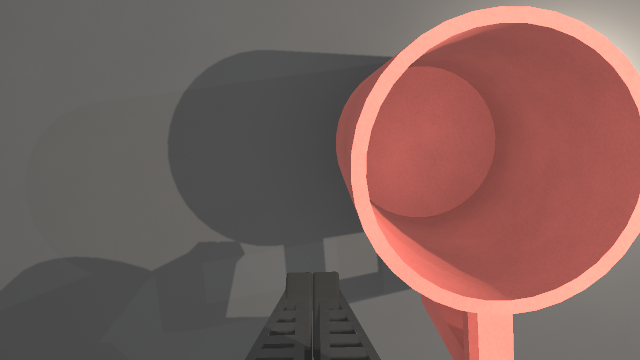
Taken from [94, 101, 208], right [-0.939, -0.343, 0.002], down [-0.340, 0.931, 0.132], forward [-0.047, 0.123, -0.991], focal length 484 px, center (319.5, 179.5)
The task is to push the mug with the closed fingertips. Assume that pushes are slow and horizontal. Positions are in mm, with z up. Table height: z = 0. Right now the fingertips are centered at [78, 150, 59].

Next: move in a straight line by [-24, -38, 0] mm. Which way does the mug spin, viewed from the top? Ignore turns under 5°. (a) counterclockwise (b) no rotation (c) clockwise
b
